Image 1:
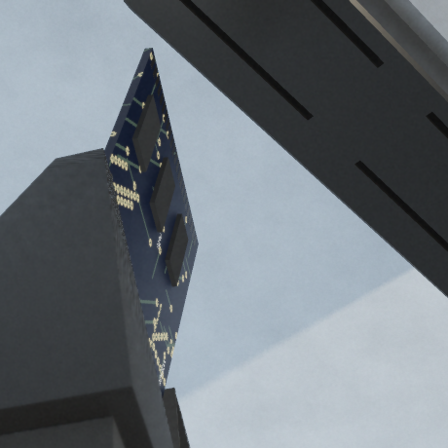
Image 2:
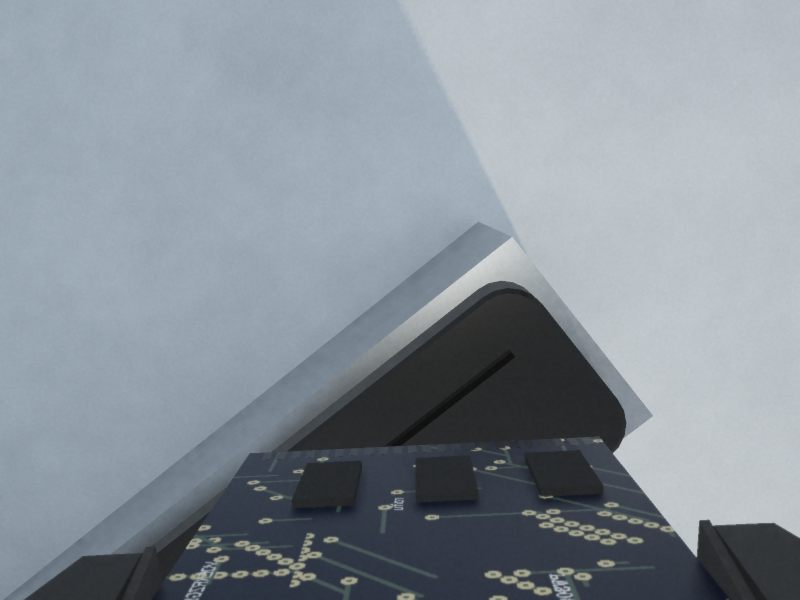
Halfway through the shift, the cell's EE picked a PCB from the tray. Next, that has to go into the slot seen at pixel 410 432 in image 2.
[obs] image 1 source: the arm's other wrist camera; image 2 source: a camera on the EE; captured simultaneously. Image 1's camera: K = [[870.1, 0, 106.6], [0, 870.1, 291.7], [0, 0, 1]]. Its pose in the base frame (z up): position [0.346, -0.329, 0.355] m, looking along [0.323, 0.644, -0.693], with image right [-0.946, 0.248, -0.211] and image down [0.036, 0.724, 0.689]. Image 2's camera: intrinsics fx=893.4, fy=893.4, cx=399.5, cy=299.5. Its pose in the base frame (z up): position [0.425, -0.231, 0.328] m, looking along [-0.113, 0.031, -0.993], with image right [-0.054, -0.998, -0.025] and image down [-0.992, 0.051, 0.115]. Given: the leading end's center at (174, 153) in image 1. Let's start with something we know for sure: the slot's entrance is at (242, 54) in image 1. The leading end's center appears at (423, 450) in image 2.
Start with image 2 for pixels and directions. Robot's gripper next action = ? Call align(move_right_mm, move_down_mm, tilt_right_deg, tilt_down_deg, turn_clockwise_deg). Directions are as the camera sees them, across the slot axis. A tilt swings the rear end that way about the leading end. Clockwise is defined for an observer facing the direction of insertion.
align(-2.5, 9.4, -1, 1, -36)
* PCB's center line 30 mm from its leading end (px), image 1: (146, 246)
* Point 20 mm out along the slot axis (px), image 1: (233, 98)
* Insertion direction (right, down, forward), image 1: [0.21, -0.69, 0.69]
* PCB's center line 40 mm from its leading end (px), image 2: (428, 563)
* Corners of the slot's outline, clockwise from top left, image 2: (308, 504), (508, 349), (514, 357), (315, 512)
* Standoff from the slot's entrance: 44.7 mm
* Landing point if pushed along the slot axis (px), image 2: (423, 383)
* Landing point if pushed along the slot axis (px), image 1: (202, 47)
